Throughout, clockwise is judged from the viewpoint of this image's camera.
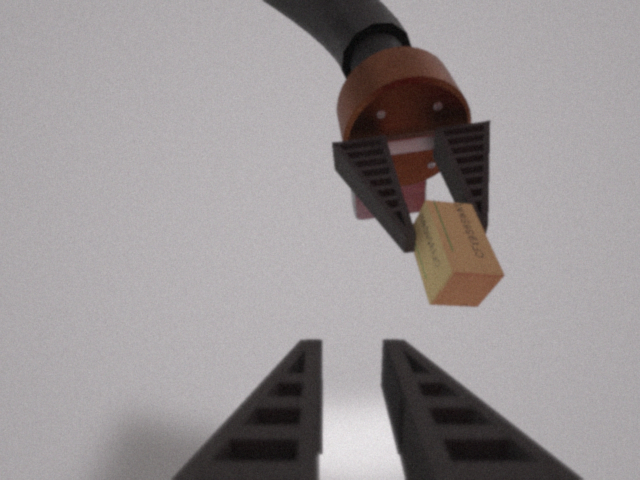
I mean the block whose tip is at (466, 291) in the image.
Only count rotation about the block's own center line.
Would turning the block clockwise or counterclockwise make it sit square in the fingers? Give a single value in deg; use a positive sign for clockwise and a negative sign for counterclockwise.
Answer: -17.6
